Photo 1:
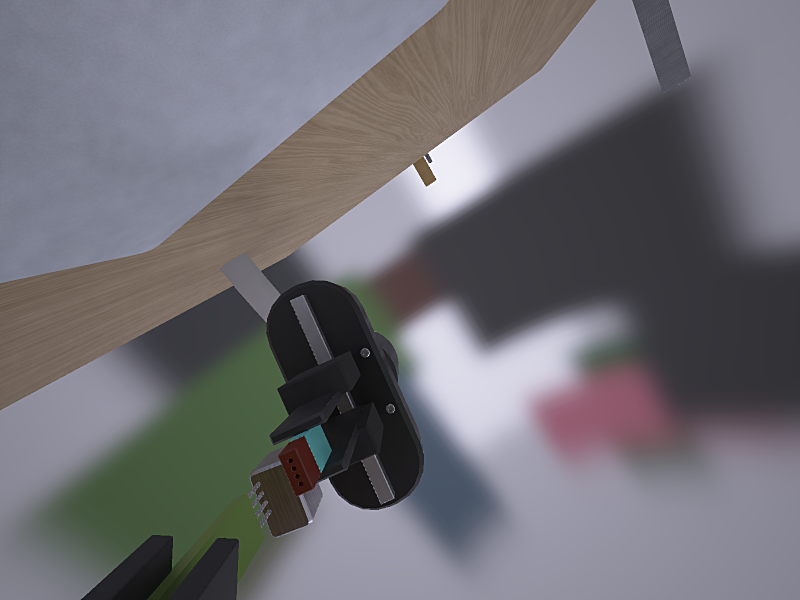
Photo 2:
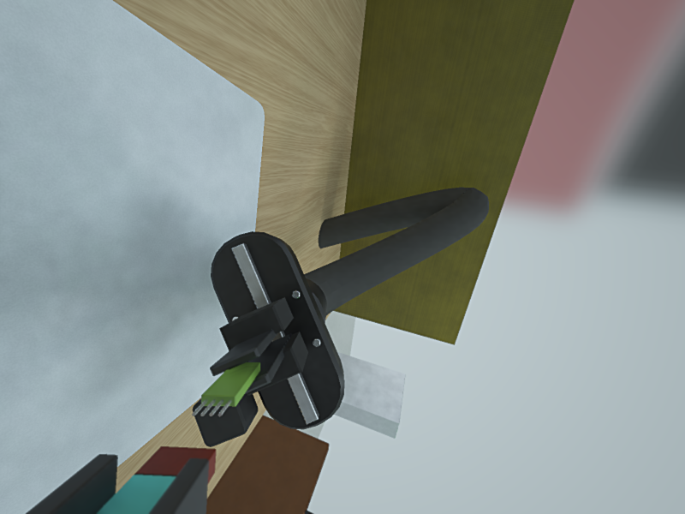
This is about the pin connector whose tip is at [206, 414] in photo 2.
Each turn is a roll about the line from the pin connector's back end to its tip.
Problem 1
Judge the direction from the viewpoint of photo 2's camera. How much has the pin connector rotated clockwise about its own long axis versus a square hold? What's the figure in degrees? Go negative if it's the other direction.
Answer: 25
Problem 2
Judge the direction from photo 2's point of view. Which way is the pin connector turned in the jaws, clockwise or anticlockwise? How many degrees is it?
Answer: 25 degrees clockwise
